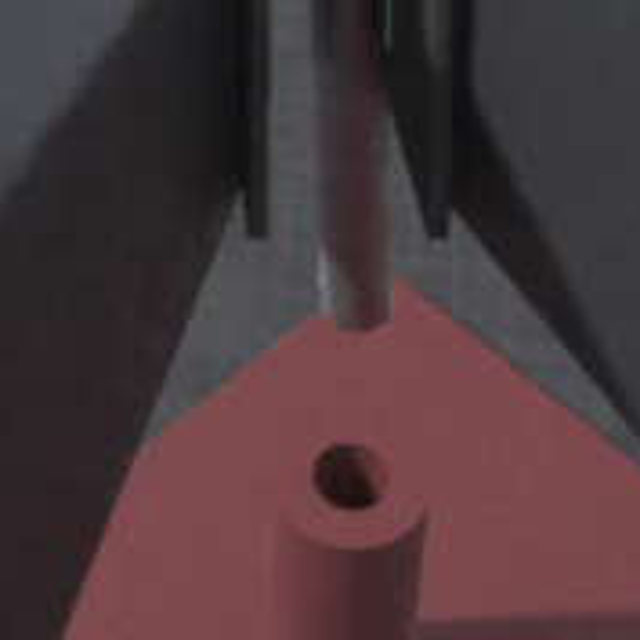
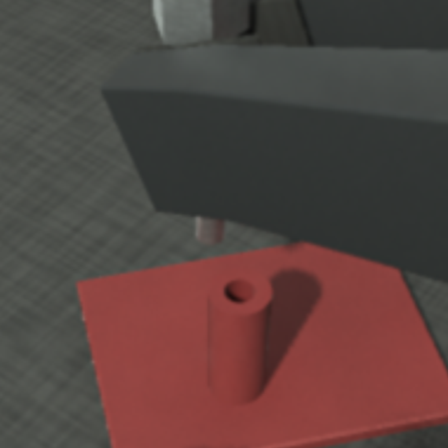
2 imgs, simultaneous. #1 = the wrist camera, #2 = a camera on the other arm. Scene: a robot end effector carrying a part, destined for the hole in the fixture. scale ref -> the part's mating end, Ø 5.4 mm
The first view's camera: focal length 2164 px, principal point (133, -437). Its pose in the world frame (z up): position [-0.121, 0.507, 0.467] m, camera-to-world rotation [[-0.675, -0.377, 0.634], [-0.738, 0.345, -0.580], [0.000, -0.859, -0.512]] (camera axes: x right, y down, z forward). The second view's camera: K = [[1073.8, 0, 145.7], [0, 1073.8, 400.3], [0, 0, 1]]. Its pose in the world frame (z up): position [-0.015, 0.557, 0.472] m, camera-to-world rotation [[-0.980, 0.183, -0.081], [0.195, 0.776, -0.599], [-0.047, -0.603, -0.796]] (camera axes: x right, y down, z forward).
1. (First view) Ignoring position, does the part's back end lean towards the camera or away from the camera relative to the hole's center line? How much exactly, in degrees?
0.8° towards
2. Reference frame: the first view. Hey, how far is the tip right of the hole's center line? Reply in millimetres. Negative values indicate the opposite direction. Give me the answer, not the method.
-0.5
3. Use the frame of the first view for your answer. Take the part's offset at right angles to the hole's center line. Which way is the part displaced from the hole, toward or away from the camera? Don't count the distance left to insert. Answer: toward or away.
away
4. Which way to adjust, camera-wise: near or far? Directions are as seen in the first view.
Near.
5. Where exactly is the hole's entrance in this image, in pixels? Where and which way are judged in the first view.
(350, 476)
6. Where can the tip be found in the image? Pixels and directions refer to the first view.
(356, 308)
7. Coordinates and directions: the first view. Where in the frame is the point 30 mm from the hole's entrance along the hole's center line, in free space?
(372, 196)
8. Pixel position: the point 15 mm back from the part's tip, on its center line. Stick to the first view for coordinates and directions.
(352, 167)
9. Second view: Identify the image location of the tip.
(210, 235)
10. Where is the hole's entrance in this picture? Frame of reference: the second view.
(239, 291)
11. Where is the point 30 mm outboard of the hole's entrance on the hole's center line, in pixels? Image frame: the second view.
(243, 168)
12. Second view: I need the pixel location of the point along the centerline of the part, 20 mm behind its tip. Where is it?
(207, 154)
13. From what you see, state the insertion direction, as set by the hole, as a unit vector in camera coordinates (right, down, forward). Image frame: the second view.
[0.05, 0.60, 0.80]
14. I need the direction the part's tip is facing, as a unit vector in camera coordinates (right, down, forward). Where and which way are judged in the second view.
[0.08, 0.55, 0.83]
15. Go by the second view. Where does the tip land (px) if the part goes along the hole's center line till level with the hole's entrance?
(210, 277)
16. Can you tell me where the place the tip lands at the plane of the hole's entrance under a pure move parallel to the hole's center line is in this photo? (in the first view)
(349, 404)
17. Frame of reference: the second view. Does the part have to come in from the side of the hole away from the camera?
Yes
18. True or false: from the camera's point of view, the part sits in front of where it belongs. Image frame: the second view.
False
